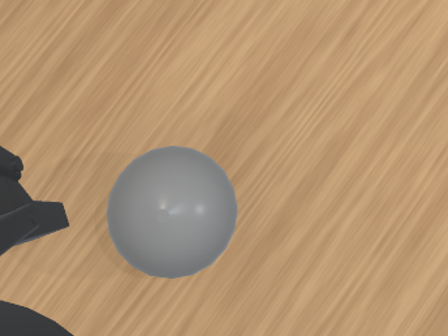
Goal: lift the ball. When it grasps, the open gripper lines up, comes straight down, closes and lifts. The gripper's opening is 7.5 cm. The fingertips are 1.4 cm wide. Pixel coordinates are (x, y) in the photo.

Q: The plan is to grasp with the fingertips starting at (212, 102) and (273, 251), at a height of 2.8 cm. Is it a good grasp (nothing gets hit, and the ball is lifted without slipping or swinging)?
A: No
